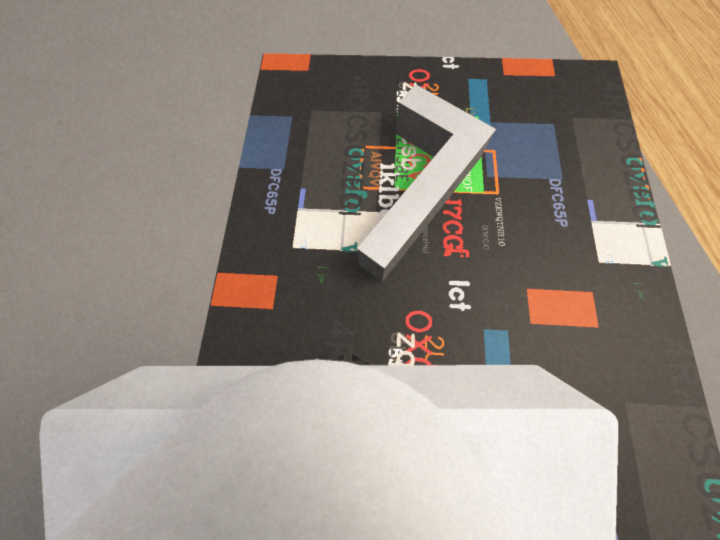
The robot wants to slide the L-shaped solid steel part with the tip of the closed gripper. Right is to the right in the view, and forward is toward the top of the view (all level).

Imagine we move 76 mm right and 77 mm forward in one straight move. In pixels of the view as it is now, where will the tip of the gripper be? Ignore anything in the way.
[478, 223]

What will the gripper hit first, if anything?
Nothing

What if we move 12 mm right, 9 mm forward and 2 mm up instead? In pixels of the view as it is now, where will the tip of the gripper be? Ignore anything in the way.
[371, 341]

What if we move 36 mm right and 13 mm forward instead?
[417, 334]

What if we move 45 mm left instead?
[262, 360]
